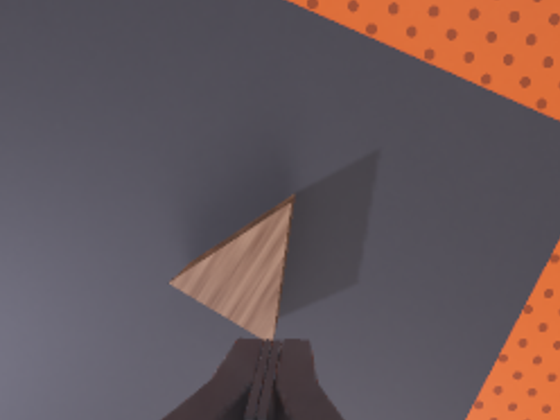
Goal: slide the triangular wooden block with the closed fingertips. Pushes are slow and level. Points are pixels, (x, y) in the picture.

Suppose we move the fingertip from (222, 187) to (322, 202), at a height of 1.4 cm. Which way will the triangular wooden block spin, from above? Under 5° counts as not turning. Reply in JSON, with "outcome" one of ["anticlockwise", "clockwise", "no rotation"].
{"outcome": "clockwise"}

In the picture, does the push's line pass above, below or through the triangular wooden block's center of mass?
Above it

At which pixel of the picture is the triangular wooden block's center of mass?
(249, 268)

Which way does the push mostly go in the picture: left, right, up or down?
right
